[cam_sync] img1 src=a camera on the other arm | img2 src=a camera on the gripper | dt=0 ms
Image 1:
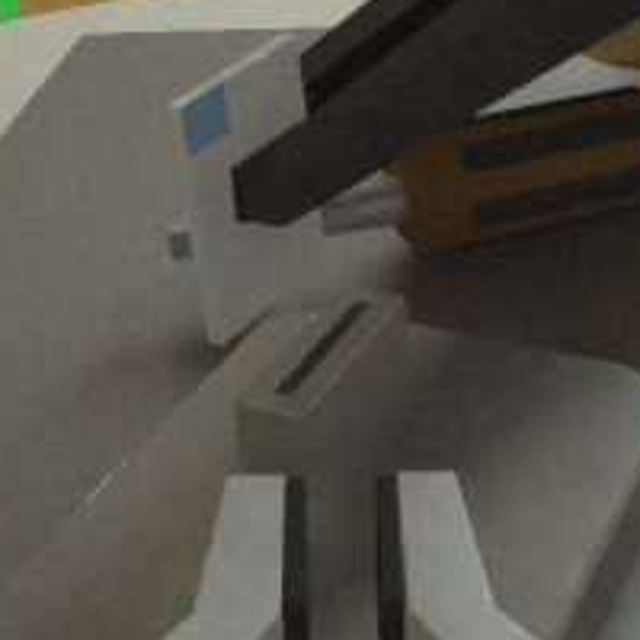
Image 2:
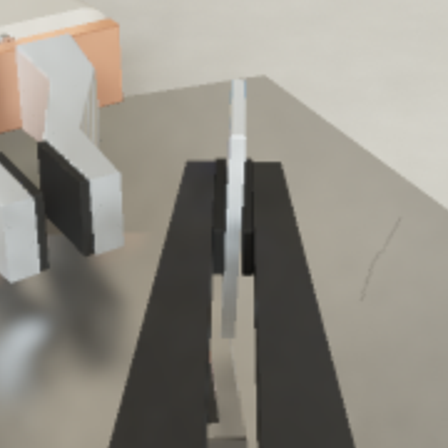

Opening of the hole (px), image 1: (323, 345)
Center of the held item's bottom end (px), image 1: (269, 299)
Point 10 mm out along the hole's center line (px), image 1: (318, 280)
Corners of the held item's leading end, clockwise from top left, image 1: (208, 344), (312, 255), (325, 257), (222, 347)
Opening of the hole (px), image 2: (204, 373)
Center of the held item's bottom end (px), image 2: (228, 298)
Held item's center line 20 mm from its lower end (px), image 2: (234, 180)
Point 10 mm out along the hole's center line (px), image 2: (204, 316)
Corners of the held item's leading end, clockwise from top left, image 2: (222, 261), (234, 262), (234, 339), (220, 338)
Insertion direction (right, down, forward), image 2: [0.01, 0.95, 0.32]
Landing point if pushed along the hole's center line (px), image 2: (228, 351)
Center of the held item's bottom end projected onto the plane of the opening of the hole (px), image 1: (275, 361)

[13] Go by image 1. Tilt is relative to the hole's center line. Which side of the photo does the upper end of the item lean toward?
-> The left.

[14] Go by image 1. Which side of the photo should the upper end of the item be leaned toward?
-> The right.

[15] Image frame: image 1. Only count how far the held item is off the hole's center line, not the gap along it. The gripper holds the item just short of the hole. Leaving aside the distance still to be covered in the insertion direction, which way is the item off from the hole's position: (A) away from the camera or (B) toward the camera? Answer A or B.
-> B

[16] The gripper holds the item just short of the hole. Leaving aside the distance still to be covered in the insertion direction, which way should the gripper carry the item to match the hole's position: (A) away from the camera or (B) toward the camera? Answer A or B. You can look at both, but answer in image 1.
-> A

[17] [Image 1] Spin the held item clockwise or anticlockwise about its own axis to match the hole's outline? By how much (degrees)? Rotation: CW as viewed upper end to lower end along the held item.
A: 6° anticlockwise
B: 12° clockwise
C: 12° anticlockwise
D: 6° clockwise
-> A

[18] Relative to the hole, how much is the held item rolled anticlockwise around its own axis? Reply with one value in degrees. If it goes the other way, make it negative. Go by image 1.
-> -6
